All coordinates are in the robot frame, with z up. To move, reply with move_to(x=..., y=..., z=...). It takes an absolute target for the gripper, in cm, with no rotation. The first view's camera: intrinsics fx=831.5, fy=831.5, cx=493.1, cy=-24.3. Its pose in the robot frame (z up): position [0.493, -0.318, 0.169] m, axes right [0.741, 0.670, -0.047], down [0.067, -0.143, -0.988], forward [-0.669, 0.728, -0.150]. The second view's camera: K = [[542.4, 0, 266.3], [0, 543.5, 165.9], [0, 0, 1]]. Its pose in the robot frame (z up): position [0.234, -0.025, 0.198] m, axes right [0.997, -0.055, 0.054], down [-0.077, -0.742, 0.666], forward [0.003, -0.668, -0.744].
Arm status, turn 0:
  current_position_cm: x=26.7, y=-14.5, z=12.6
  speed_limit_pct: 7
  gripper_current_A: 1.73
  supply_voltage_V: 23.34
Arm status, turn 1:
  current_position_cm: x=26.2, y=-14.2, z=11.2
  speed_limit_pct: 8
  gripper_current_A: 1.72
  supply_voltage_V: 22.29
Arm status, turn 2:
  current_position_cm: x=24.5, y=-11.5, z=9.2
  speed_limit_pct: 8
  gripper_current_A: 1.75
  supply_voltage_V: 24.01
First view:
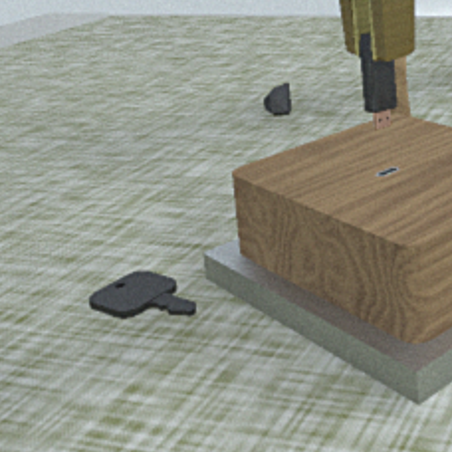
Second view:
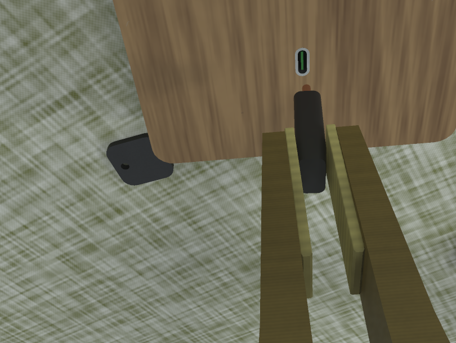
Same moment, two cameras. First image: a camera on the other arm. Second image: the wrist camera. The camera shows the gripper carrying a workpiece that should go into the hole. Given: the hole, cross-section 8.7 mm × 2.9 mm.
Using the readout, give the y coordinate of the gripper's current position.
-11.5
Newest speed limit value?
8%
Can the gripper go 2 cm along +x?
move_to(x=26.5, y=-11.5, z=9.2)
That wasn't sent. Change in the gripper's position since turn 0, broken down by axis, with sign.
x=-2.2, y=3.0, z=-3.4
